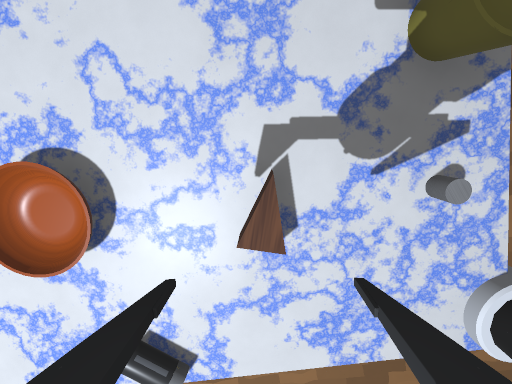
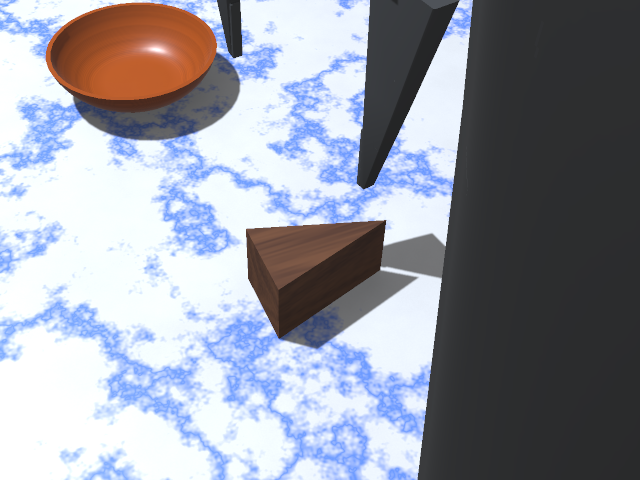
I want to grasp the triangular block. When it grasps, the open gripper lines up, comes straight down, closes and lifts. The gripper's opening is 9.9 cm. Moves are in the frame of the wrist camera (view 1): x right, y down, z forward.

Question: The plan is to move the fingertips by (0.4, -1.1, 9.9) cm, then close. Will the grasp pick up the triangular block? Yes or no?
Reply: Yes

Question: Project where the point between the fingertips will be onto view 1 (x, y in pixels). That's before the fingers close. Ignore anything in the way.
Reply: (265, 233)

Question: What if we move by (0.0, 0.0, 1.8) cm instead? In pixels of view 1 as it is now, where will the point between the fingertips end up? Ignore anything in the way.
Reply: (263, 272)

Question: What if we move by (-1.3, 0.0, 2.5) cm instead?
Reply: (242, 268)
